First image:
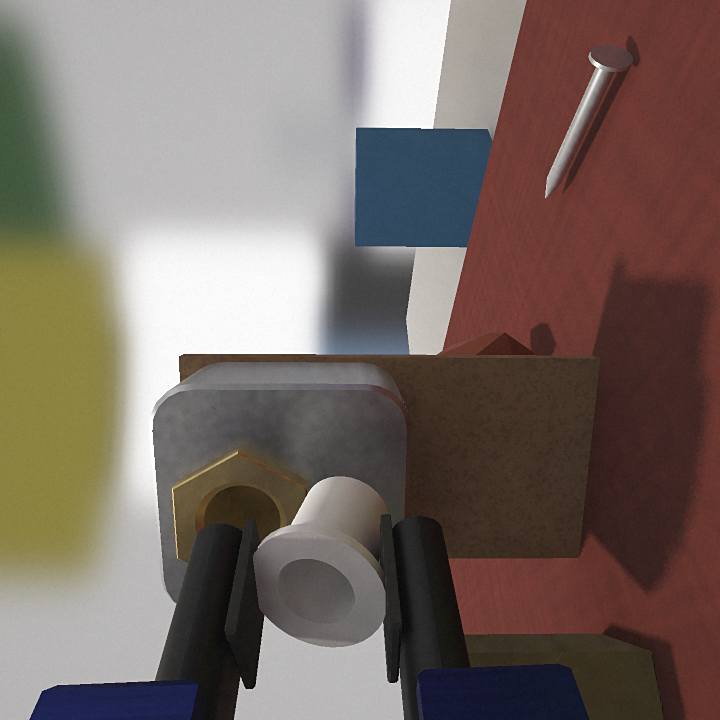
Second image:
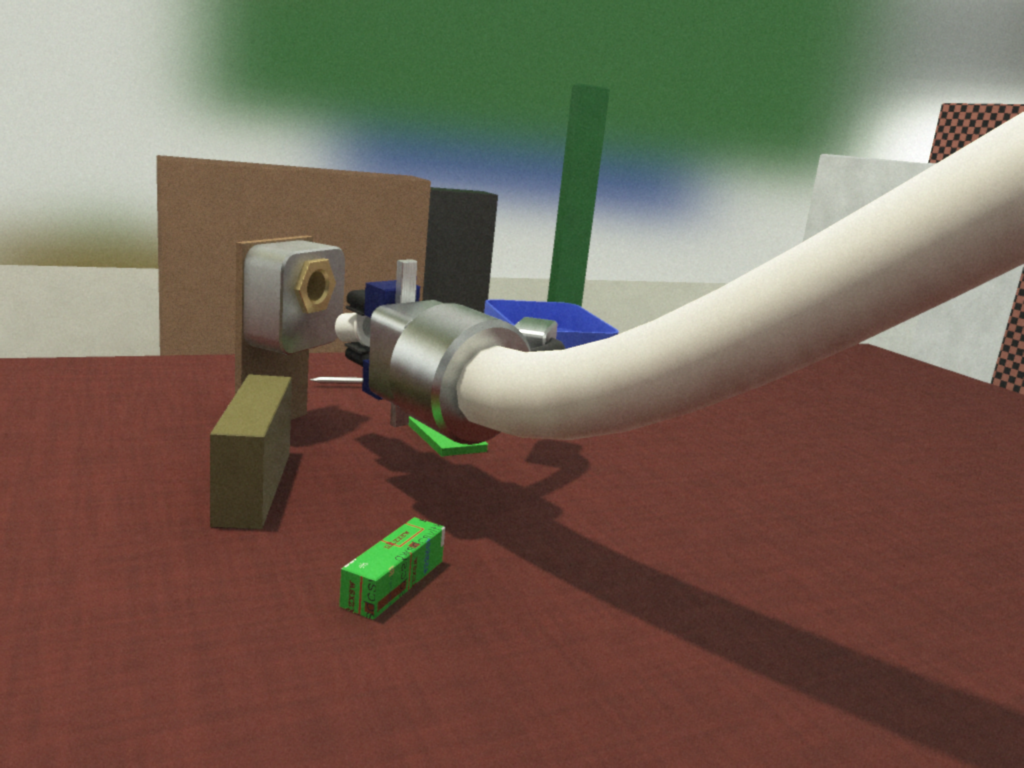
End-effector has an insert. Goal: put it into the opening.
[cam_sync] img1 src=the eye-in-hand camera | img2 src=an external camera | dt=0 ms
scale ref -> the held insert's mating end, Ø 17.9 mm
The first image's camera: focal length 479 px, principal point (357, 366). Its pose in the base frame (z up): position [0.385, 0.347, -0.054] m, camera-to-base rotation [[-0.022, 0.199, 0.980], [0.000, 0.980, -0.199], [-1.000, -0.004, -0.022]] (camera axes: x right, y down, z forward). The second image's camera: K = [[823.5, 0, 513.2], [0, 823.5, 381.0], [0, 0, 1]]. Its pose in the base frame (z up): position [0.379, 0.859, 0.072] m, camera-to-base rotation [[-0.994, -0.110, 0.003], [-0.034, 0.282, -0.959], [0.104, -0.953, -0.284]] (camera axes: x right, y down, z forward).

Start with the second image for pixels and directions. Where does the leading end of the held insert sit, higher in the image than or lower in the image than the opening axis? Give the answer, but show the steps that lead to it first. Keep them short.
Leading end at (345, 327), opening at (318, 286)
Gap along the axis ≈ 14.2 mm
Pushed straight in, it lands at (327, 323)
Its miss has a component of 34.6 px down in the image
Scale that way ≈ 1.6 px/mm
Offset = 34.6 / 1.6 = 21.6 mm
Answer: Lower

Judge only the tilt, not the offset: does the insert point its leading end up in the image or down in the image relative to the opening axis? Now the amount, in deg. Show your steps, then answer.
Leading end at (345, 327)
20 mm back along its center line: (368, 327)
If it were straight, that would be at (372, 333)
The difference has a component of 6.2 px up in the image
At about 1.62 px/mm, that's 6.2 / 1.62 = 3.8 mm
Its tail end leans asin(3.8 / 20) = 11° that way, so its leading end points down in the image
Answer: Down, 11°

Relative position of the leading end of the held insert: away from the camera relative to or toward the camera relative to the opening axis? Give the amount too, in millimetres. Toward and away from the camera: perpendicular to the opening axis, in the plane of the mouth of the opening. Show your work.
The second image: leading end at (345, 327), opening at (318, 286)
The first image: leading end at (346, 513), opening at (240, 524)
Let g be the gap along the axis, d the offset away from the second image's camera, and s the offset downward in the second image
s ≈ 21.6 mm
In the second image it looks 20.9 mm out along the axis: 0.81 g + 0.59 d - 0.02 s = 20.9
In the first image it looks -9.1 mm out along the axis: 0.52 g - 0.84 d - 0.11 s = -9.1
Solving: g = 14.1 mm, d = 16.8 mm
Answer: Away, 16.8 mm

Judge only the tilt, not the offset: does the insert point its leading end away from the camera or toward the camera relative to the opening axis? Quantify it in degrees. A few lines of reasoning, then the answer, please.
If it were straight, the insert would be seen about 56° from end-on
It's seen about 45° from end-on
Its tail end leans 56 - 45 = 11° toward the camera, so its leading end points away from the camera
Answer: Away, 11°

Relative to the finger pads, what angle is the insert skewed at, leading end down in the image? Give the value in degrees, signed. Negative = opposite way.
14
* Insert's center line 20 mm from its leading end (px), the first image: (317, 586)
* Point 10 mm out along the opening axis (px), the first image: (230, 548)
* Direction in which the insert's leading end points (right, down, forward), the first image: [0.22, -0.33, 0.92]
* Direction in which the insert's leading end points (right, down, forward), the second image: [-0.83, -0.01, 0.56]
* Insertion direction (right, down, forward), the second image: [-0.90, -0.21, 0.37]
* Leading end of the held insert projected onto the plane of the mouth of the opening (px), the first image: (346, 484)
